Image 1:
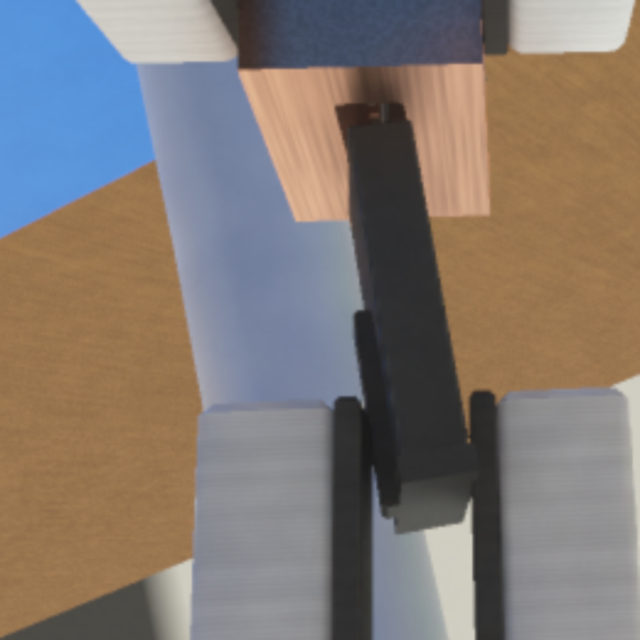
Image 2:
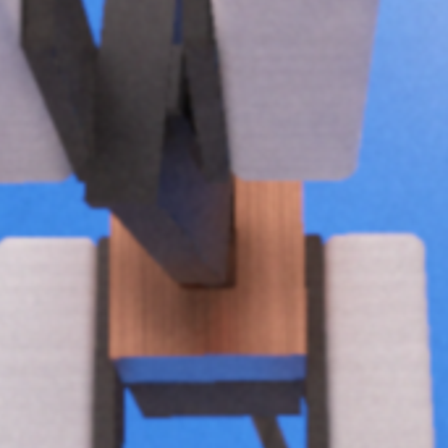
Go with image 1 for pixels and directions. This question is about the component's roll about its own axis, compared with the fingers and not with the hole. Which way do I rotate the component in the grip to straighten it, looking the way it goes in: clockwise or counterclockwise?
counterclockwise
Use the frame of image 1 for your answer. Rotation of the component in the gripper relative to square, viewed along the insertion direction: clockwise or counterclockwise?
Clockwise
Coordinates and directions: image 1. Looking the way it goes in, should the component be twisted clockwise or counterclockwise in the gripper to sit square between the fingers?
It should be twisted counterclockwise in the gripper.
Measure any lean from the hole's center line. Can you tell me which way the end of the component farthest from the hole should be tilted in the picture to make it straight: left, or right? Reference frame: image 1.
Left
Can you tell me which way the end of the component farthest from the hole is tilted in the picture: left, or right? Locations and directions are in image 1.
Right
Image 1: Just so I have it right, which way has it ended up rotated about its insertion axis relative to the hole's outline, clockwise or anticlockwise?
Clockwise
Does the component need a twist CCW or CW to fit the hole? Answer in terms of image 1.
It needs a 6° twist CCW.
